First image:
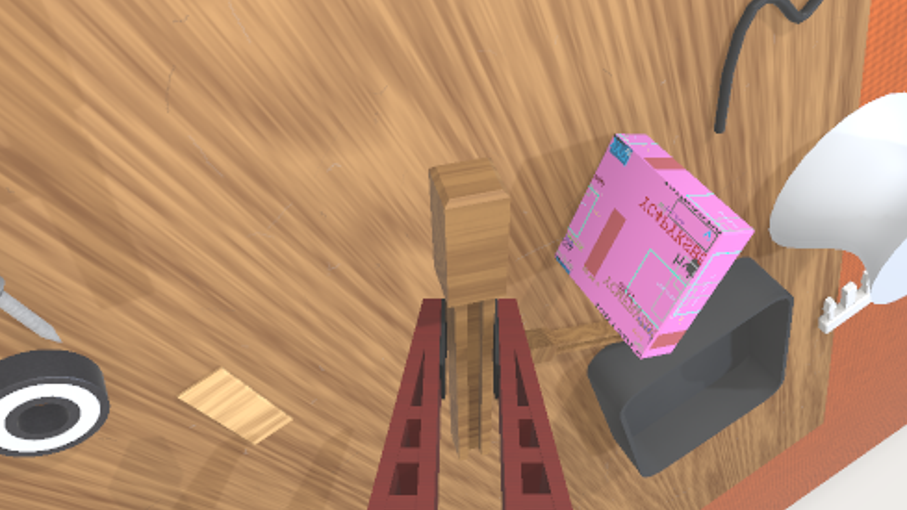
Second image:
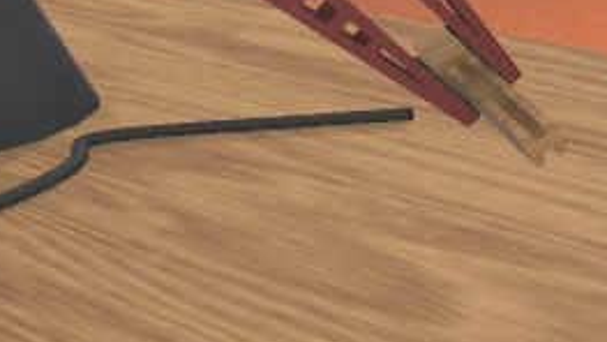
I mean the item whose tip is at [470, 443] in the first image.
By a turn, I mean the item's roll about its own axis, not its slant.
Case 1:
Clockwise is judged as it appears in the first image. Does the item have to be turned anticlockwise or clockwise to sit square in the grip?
clockwise
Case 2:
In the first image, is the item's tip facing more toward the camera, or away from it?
away
